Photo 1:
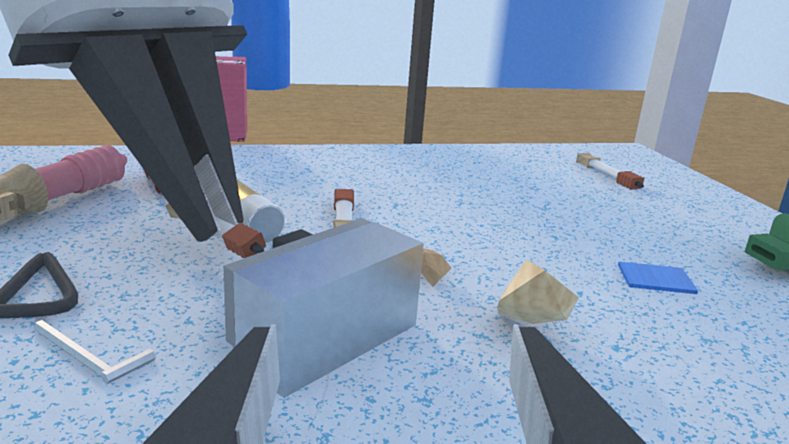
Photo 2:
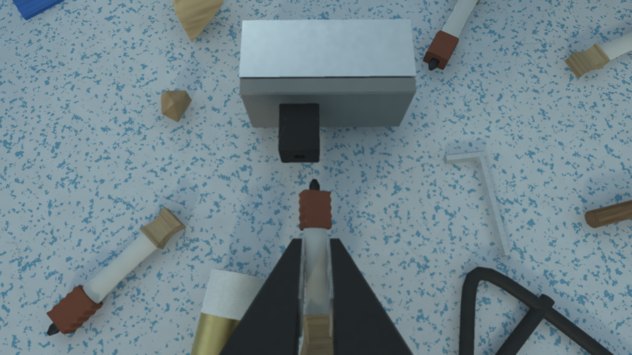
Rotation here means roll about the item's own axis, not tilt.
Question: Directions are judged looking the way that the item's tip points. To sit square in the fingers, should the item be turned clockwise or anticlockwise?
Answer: Anticlockwise
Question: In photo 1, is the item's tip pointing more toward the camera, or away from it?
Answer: Toward
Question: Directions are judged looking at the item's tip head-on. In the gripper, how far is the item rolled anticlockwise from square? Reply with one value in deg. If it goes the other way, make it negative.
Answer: 20
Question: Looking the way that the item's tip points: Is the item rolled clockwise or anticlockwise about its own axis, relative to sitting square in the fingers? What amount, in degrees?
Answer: 20° clockwise
